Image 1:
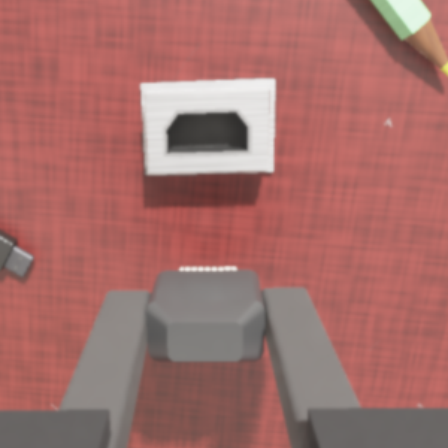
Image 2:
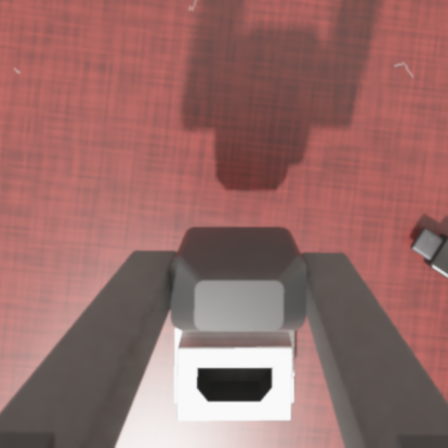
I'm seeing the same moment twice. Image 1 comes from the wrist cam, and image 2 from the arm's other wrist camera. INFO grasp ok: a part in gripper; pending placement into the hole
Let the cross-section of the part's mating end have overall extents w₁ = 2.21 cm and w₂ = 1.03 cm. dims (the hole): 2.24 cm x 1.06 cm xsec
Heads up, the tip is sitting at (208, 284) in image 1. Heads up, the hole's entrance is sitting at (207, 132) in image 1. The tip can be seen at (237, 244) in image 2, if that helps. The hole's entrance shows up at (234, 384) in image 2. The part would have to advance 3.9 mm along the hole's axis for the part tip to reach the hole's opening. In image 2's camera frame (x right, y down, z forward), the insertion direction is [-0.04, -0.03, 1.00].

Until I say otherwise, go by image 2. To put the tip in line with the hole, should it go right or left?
left
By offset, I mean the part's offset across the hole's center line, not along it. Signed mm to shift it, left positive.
1 mm
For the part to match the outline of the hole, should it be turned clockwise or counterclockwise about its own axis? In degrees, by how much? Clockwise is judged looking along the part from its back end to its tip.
0 degrees
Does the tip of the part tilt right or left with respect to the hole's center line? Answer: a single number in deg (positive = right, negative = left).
0
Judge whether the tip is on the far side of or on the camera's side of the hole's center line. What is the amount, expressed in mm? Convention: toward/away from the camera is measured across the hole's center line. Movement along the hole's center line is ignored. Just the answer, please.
42 mm to the camera's side
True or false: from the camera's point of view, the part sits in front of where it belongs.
True
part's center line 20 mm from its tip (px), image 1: (206, 309)
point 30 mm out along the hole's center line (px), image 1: (204, 145)
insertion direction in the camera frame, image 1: [0.08, -0.34, 0.94]
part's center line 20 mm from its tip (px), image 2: (238, 269)
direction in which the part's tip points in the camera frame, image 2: [-0.04, -0.03, 1.00]
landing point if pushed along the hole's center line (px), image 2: (237, 241)
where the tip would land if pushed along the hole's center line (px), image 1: (208, 280)
